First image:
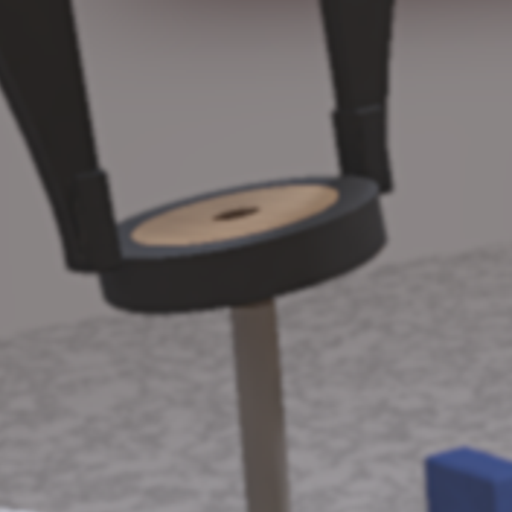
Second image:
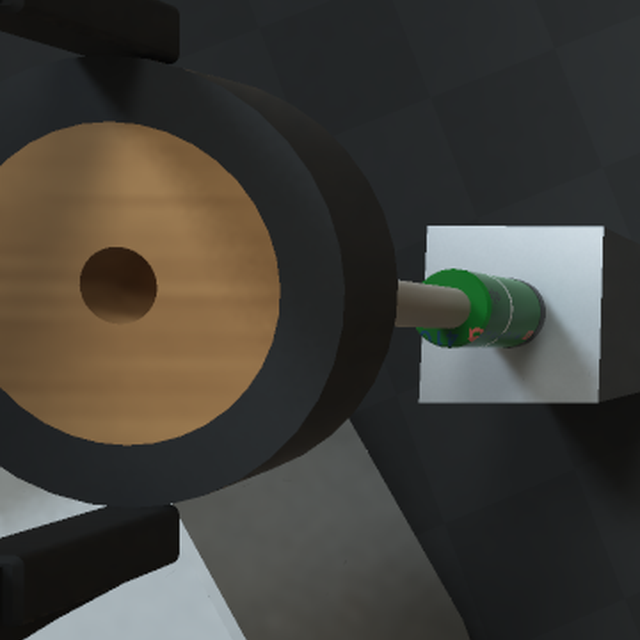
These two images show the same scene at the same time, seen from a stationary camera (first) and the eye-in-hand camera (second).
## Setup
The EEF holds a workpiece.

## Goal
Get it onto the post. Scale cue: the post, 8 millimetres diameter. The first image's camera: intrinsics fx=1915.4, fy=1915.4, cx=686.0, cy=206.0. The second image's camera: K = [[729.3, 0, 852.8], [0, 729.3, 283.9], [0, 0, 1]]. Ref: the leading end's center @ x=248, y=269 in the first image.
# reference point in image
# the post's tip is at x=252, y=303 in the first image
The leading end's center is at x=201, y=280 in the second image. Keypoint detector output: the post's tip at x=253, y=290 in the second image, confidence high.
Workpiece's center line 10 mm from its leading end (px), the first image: x=236, y=214
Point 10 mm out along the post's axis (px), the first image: x=248, y=246
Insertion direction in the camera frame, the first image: [0.04, 0.99, 0.16]
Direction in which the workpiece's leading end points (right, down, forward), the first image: [0.15, 0.96, 0.24]
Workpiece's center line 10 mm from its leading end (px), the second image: x=119, y=285
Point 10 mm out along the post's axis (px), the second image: x=184, y=284
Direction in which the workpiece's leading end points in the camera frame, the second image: [0.00, -0.06, 1.00]
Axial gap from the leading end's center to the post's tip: 6 mm
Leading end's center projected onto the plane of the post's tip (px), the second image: x=238, y=284
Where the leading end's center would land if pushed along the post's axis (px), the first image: x=250, y=301
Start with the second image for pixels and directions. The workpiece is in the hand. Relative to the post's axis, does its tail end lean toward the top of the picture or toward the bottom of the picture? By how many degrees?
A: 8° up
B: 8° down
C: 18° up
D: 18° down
B
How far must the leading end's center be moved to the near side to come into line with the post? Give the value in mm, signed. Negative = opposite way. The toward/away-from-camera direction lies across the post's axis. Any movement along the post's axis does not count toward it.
2
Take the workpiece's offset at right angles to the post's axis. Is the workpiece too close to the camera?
No.
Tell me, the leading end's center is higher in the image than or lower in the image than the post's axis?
Higher
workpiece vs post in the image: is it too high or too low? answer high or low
high
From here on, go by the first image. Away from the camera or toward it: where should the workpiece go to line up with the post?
Toward it
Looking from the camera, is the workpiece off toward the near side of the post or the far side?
Far side
